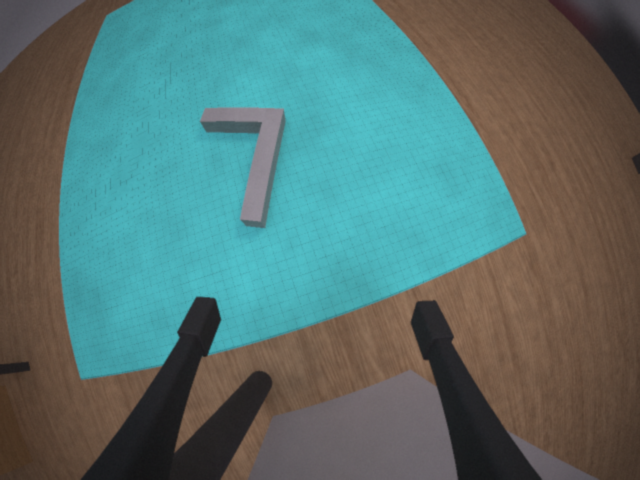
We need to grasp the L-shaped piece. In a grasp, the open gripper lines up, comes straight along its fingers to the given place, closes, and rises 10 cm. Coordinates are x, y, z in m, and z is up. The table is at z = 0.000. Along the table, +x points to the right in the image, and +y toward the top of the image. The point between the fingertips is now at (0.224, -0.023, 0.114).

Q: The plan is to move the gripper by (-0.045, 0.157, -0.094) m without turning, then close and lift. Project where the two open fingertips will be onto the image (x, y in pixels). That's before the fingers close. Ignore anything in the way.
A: (226, 131) and (312, 128)

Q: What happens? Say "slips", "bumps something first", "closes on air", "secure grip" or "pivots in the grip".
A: secure grip
